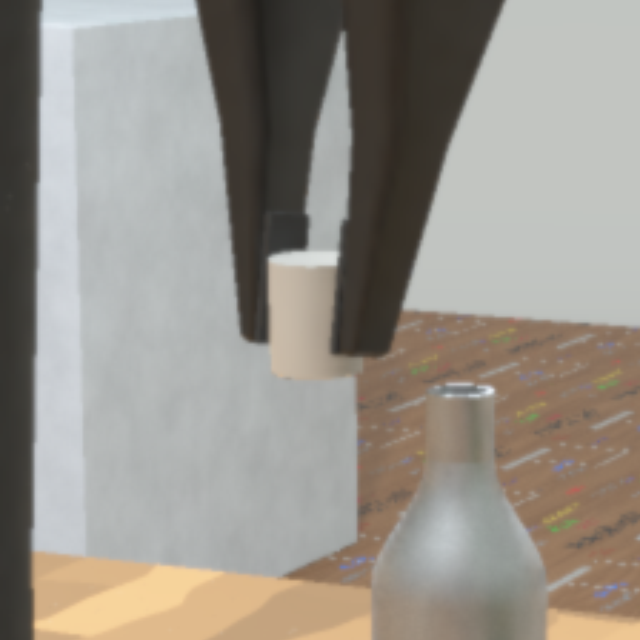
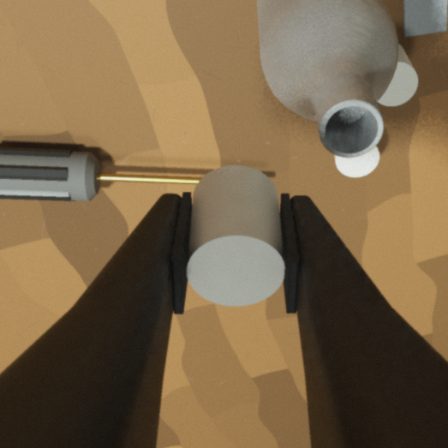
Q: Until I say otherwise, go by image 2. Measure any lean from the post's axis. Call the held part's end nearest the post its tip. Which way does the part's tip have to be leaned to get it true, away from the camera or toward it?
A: Away

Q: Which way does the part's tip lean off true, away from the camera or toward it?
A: Toward

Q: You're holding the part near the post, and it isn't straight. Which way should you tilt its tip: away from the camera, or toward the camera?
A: away

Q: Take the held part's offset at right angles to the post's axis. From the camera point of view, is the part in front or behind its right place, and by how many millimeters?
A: Behind, 12 mm

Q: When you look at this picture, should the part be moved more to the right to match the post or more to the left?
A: right

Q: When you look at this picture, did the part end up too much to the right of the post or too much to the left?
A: left
